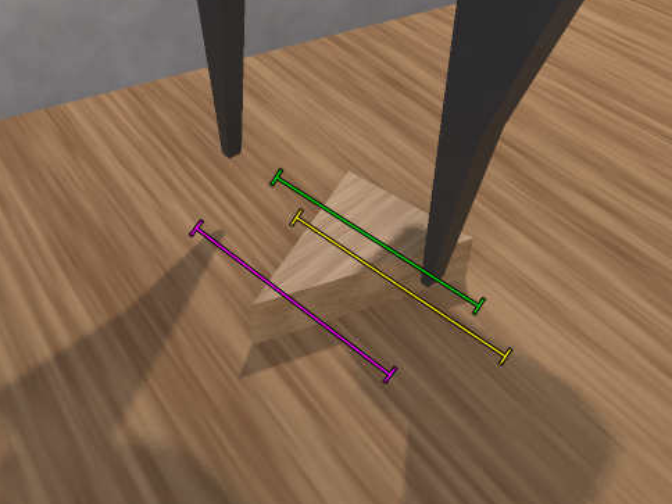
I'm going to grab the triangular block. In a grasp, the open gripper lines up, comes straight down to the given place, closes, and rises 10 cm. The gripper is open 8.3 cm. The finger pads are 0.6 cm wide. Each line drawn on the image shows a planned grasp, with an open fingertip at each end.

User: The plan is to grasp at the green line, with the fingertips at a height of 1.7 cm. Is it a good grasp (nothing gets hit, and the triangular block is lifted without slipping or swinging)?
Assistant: No.
